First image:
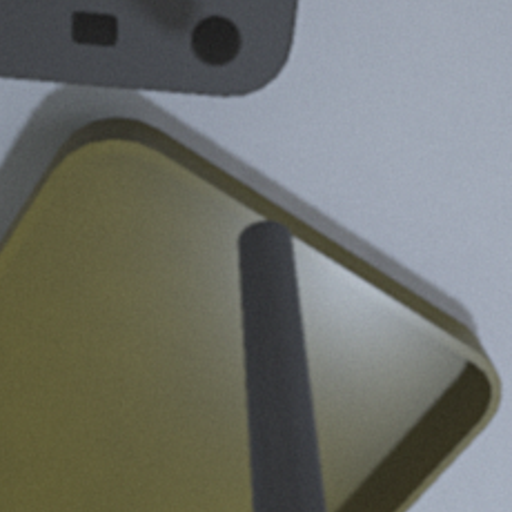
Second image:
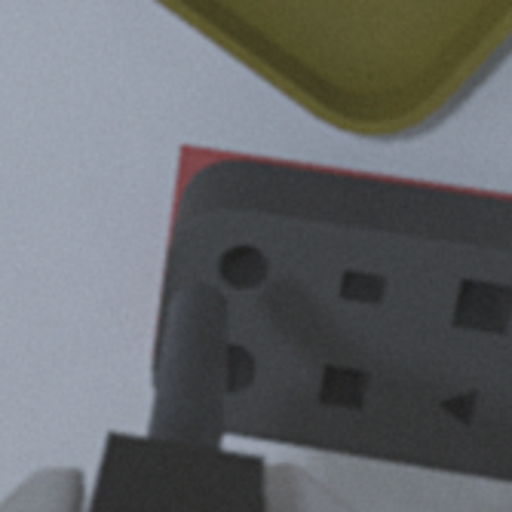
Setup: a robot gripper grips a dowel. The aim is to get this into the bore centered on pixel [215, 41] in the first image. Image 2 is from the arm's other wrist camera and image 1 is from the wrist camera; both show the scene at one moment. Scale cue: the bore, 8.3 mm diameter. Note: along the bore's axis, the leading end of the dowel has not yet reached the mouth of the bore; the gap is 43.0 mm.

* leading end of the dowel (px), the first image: x=265, y=242
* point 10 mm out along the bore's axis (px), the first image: x=218, y=61
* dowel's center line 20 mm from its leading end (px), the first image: x=274, y=343
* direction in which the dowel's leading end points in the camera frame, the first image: [-0.10, -0.69, 0.72]
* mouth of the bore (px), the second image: x=244, y=268
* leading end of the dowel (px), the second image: x=199, y=311
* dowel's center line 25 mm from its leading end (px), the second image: x=191, y=384
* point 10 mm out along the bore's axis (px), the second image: x=241, y=296
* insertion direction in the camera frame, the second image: [0.12, -0.30, 0.94]
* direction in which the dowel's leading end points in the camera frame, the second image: [0.09, -0.16, 0.98]
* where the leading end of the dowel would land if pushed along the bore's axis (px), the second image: x=219, y=188
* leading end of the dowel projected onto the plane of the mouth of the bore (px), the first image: x=243, y=119
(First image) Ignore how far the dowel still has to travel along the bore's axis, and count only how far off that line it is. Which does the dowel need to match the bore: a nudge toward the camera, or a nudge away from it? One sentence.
It needs a nudge toward the camera.
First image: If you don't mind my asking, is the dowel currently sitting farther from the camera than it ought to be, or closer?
farther
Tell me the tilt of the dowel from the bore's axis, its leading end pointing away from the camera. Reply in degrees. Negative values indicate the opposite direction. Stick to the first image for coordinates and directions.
-8.2
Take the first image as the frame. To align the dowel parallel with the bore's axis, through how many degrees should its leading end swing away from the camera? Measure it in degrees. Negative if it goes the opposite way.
8.2
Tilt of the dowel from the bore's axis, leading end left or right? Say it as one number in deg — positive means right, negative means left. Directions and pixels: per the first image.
2.8
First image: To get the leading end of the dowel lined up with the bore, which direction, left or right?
left
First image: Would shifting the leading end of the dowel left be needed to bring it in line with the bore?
yes
